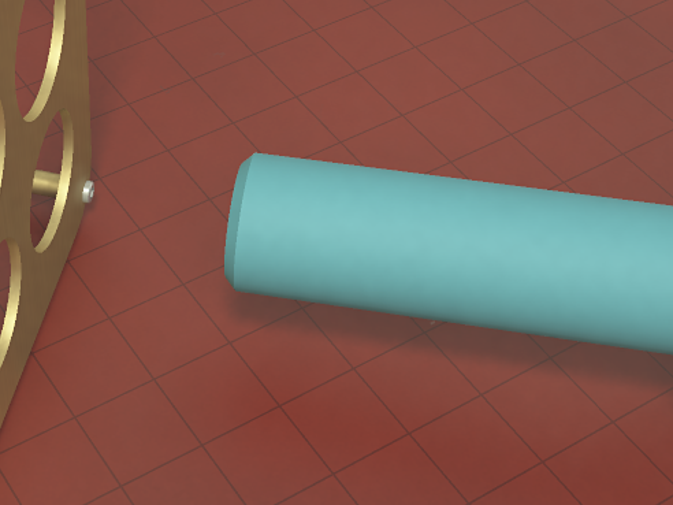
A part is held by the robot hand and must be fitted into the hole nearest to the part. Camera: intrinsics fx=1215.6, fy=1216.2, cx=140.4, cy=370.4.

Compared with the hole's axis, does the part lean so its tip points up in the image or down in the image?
Down

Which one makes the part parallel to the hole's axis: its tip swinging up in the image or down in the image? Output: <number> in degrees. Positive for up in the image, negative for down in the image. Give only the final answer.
3.1

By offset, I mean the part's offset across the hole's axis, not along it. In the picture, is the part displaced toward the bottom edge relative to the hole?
Yes
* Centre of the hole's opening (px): (52, 181)
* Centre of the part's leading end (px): (234, 220)
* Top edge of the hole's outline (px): (65, 109)
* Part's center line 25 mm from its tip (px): (377, 240)
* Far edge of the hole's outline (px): (68, 184)
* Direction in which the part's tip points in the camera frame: [-0.97, -0.15, 0.16]
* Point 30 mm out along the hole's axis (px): (214, 212)
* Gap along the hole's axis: 34.0 mm
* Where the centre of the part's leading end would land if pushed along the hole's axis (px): (49, 185)
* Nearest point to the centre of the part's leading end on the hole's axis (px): (236, 216)
